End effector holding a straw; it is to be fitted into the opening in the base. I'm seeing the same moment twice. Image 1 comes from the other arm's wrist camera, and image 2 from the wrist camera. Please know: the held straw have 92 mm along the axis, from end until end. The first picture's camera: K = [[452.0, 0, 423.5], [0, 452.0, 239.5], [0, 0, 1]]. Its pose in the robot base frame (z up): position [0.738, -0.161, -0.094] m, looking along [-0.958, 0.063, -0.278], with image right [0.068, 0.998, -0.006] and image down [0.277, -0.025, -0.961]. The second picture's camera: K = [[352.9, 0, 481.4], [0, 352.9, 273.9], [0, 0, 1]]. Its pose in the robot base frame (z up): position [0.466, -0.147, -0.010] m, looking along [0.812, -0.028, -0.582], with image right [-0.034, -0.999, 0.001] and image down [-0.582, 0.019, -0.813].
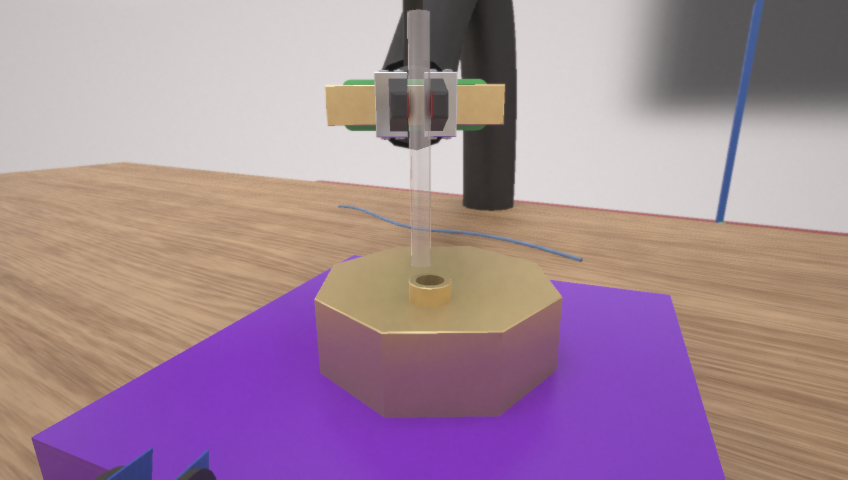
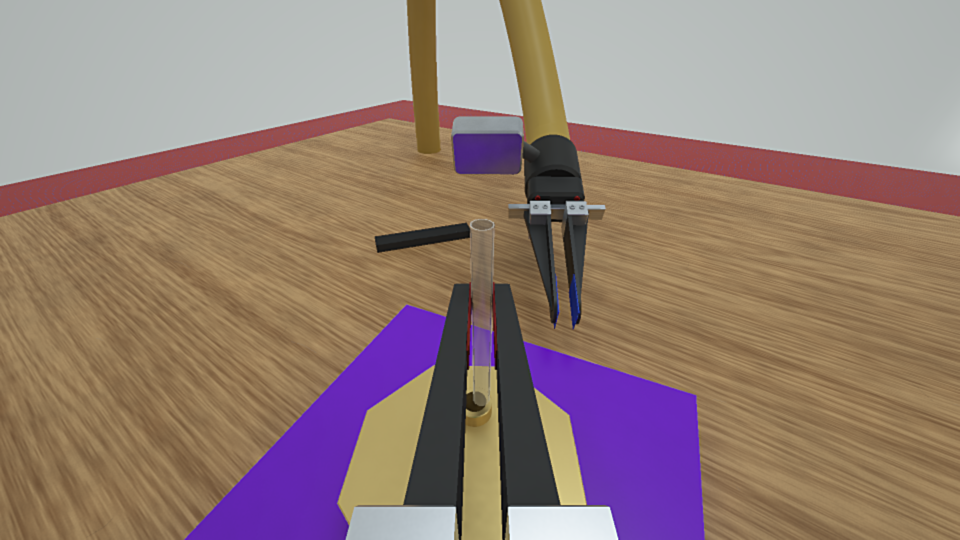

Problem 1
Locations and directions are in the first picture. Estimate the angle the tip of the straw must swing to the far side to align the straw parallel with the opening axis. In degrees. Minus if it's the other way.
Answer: 1
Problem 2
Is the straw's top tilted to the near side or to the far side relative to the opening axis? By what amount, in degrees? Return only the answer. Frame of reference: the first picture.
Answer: far side, 1 deg
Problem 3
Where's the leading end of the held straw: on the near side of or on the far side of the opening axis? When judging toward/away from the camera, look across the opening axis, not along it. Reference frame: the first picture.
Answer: far side
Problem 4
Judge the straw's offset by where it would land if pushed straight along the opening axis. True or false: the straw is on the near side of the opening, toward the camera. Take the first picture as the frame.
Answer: False
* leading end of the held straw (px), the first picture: (421, 264)
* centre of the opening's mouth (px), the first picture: (430, 280)
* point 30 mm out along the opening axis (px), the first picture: (429, 206)
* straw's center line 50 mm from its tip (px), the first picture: (419, 136)
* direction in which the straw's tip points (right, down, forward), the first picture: [0.01, 0.96, 0.27]
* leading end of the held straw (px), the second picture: (481, 398)
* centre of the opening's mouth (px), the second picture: (474, 401)
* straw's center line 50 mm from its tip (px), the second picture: (481, 321)
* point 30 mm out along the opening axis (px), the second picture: (473, 359)
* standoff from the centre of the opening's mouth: 5.9 mm
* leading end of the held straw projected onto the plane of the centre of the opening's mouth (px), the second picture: (481, 405)
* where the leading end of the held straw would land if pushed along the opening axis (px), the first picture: (421, 278)
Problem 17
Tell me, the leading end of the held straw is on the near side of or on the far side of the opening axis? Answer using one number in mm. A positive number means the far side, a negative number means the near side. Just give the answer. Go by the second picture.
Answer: -2.6
